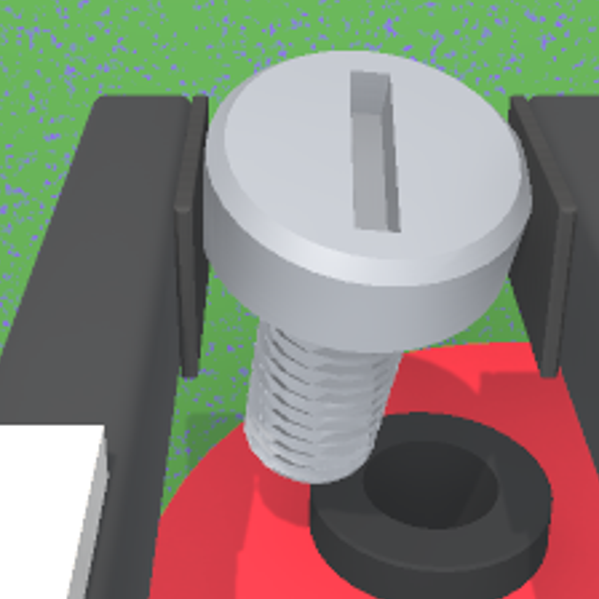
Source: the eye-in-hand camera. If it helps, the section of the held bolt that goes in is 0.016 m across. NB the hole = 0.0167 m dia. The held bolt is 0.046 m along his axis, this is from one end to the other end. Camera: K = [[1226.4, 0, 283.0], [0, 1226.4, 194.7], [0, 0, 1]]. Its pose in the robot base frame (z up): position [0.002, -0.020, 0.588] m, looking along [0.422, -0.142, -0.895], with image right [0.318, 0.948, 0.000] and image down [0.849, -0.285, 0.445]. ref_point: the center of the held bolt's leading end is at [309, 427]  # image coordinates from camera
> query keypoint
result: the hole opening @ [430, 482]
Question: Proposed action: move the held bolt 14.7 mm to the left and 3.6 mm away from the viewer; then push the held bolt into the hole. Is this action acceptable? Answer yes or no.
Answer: No. That move goes the wrong way. Swing the held bolt's back end 8° to the left and 19° away from the viewer, pivoting on its tip. Shift the held bolt 14.7 mm to the right and 3.6 mm away from the viewer. Then push it straight in.

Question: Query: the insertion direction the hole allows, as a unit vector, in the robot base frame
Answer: [0.95, -0.32, 0.00]

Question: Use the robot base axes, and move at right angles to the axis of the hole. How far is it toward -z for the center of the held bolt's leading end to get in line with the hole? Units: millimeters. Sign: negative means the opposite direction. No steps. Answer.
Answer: +2.2

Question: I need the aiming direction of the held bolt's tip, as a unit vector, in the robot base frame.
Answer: [0.85, -0.40, -0.33]

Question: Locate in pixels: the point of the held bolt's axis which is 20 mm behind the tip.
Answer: [333, 323]

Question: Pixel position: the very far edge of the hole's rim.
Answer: [429, 440]

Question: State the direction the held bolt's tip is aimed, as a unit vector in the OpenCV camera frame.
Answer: [-0.11, 0.69, 0.72]

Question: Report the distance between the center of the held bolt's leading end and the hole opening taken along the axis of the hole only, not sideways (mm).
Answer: 10.0

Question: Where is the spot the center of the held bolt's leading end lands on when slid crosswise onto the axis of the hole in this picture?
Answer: [434, 416]

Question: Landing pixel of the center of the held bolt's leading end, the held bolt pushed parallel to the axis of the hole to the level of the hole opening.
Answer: [309, 494]
